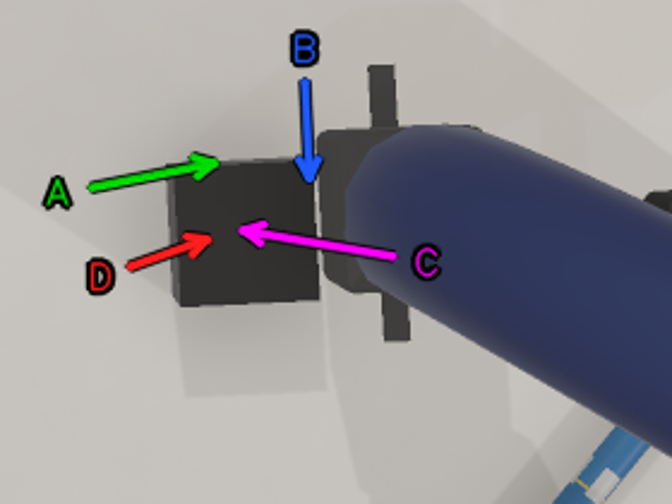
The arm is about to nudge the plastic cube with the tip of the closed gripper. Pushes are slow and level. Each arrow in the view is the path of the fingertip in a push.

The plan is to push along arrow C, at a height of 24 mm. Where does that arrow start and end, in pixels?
From (393, 256) to (243, 230)

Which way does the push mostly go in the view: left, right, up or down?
left

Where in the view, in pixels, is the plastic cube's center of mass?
(240, 229)

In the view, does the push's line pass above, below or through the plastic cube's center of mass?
Through it

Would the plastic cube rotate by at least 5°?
No.
